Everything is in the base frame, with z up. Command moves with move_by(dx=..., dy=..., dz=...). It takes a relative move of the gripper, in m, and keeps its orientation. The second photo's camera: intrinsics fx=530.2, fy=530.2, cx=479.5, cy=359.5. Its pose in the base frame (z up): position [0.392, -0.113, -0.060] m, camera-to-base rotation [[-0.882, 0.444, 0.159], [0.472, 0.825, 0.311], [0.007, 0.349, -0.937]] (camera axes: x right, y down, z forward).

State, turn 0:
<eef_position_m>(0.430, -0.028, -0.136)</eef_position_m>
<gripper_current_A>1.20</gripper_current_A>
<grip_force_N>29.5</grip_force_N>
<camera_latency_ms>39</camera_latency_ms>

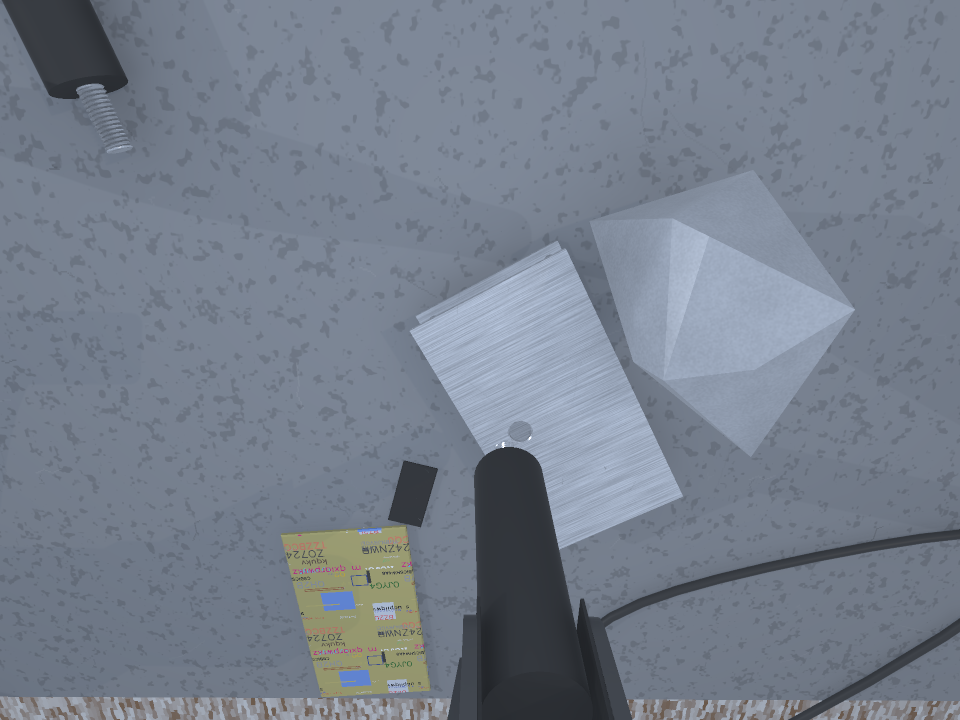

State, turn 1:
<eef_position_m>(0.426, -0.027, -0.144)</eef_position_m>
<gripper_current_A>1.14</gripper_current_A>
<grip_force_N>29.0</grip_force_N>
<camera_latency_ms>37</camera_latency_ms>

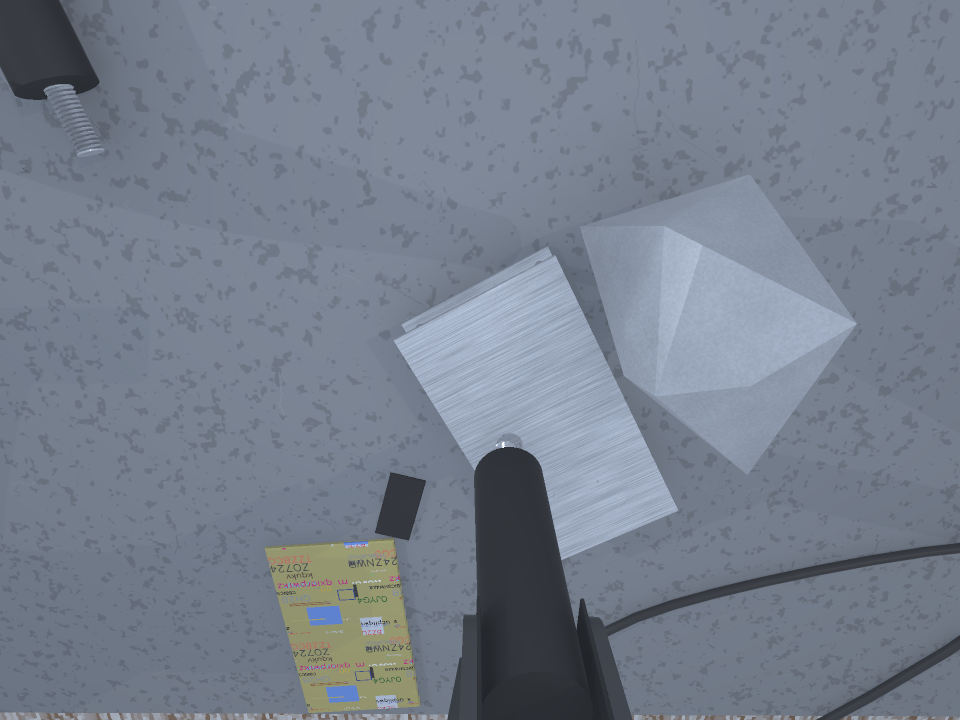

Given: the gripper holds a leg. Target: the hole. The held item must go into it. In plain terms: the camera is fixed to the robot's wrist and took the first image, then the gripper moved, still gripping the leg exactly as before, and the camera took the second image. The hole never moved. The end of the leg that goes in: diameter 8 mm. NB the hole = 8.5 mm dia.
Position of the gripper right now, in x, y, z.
(0.426, -0.027, -0.144)
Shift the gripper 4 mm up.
move_by(dx=0.000, dy=0.000, dz=0.004)
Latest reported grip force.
29.0 N
